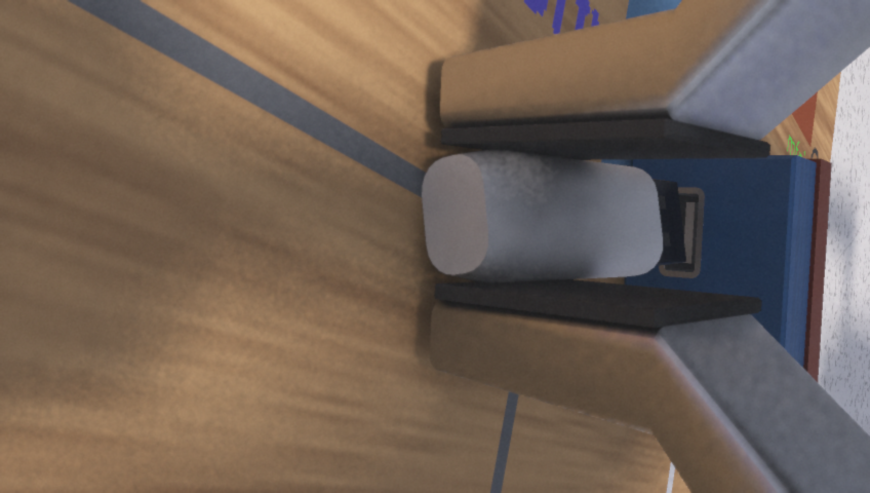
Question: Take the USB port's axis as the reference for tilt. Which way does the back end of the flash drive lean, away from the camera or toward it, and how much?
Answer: Away from the camera, 7 degrees.

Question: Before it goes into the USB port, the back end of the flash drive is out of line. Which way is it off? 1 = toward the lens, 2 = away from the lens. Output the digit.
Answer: 2

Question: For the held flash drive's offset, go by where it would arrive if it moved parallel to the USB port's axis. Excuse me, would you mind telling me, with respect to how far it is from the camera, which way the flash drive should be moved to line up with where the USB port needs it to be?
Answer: Farther from the camera

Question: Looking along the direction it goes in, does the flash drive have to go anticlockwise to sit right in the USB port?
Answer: No

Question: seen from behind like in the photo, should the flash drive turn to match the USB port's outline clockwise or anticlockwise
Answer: clockwise

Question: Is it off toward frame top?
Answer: Yes

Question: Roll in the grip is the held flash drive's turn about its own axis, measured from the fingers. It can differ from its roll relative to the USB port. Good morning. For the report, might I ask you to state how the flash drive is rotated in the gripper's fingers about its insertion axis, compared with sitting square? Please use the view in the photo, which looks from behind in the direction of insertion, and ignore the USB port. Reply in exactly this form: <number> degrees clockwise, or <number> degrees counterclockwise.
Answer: 10 degrees counterclockwise

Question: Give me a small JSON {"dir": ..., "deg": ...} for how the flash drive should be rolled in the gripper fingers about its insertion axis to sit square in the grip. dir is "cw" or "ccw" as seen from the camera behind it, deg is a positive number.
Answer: {"dir": "cw", "deg": 10}

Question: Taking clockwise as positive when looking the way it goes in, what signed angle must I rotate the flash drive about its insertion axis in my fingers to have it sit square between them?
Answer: 10°
